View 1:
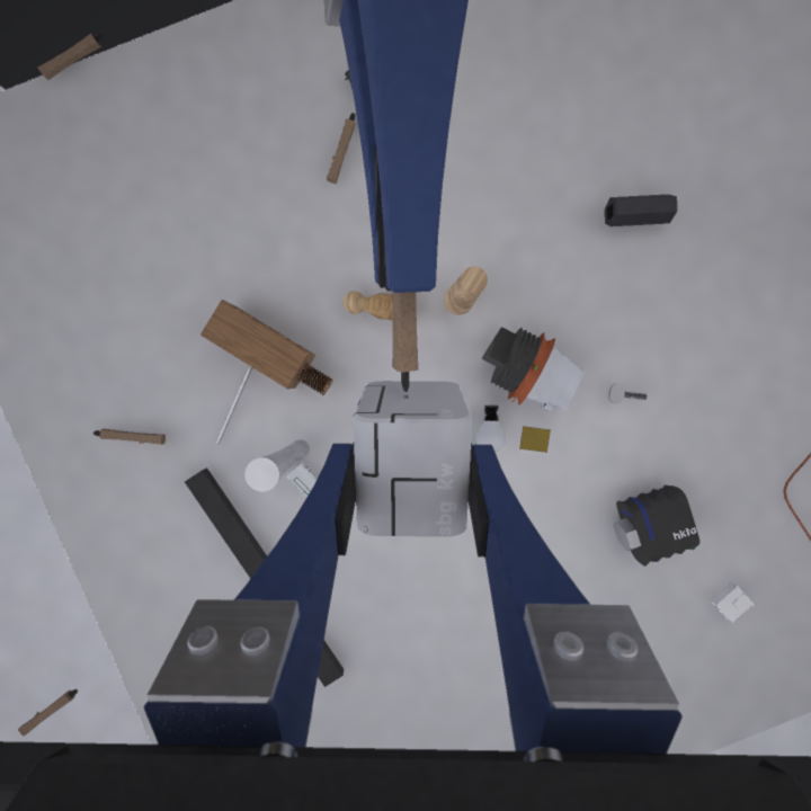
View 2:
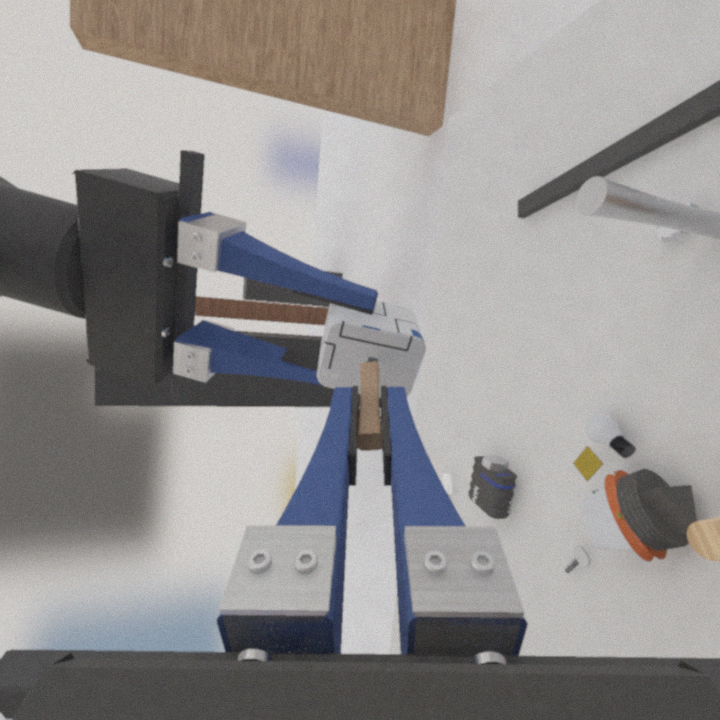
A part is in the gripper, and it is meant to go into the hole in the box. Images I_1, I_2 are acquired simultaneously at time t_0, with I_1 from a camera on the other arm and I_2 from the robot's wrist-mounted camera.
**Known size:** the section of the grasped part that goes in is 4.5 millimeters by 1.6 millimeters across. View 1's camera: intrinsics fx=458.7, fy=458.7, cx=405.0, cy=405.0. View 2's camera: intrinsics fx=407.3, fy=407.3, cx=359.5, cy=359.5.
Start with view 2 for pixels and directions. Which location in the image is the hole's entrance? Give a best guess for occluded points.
[373, 359]

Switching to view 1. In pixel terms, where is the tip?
[405, 391]

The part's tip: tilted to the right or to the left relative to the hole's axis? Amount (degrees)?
1° right

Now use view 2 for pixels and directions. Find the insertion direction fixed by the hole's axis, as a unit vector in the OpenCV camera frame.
[-0.02, -0.47, 0.88]

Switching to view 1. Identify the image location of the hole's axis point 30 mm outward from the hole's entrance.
[405, 297]

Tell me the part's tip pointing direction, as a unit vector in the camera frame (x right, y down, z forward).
[0.01, 0.94, 0.33]

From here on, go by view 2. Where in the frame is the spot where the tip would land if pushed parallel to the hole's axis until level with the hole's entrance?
[369, 358]

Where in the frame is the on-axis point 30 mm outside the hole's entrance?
[377, 398]

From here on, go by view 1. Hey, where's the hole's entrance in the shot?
[405, 396]

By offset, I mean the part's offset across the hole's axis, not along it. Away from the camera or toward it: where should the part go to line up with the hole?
Away from it

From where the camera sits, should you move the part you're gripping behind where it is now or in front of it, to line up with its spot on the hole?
Behind

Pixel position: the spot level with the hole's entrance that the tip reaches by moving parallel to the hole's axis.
[405, 398]

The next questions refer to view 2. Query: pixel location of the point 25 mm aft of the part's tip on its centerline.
[369, 392]

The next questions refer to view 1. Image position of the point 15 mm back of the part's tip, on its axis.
[404, 342]

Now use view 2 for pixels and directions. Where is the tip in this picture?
[369, 361]

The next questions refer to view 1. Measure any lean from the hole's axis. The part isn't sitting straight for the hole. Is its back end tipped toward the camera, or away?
Toward

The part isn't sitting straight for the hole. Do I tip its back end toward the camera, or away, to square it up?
Away

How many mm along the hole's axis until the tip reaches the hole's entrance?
2.3 mm

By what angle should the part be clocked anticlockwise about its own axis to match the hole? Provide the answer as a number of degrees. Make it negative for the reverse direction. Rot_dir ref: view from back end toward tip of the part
-19

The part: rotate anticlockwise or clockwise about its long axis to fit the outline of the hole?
Clockwise
